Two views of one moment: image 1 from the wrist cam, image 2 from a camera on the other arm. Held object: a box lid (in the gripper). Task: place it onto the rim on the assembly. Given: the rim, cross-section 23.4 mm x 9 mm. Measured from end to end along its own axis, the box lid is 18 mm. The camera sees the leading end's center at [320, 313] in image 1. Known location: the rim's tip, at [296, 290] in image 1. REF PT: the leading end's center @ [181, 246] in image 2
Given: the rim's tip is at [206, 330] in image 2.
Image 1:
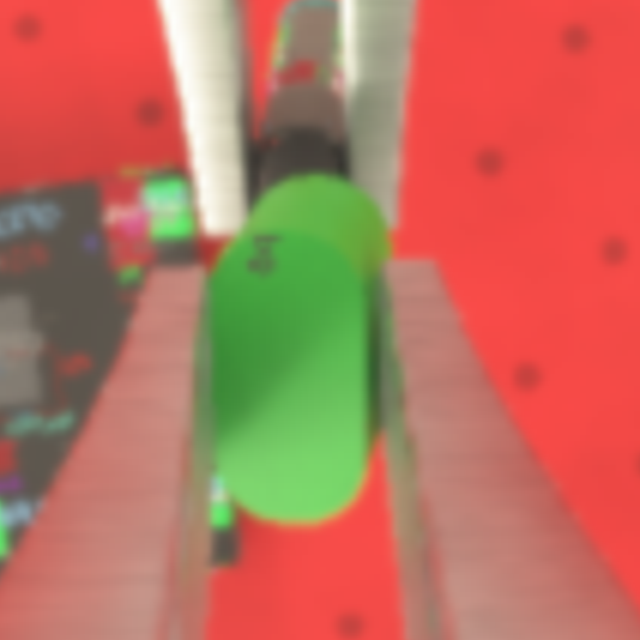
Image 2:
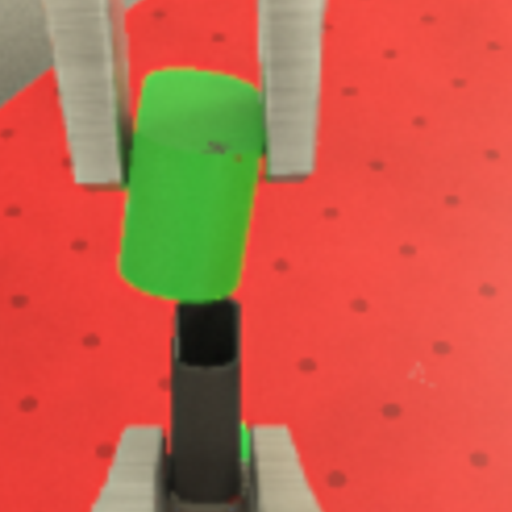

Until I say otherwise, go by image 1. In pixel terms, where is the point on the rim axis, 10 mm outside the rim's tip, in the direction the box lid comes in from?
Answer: [292, 328]

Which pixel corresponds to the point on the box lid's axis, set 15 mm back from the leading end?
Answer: [294, 368]

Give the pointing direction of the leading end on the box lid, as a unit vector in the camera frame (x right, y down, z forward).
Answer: [0.18, -0.35, 0.92]

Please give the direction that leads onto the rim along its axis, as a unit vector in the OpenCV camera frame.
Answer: [0.04, -0.40, 0.91]

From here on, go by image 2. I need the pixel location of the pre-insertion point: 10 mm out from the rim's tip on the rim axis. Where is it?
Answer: [206, 259]

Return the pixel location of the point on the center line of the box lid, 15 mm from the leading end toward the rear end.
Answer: [197, 134]

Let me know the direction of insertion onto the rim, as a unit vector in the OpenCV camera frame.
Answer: [0.00, 0.83, 0.56]

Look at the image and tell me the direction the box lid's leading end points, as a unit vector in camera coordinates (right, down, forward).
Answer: [-0.14, 0.78, 0.61]

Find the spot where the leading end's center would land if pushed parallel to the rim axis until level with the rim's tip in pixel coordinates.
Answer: [182, 339]

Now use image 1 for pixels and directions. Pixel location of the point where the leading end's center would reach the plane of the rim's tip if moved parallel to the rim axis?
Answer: [323, 266]

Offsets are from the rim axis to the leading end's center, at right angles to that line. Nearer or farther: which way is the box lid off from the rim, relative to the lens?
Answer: Nearer

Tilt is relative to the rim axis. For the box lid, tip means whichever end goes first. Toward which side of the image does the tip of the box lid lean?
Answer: Right

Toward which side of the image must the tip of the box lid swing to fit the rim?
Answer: Left

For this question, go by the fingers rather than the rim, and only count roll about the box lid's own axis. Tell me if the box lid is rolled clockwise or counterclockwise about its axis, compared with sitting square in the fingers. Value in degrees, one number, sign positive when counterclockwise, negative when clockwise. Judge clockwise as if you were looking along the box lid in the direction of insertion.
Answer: 0
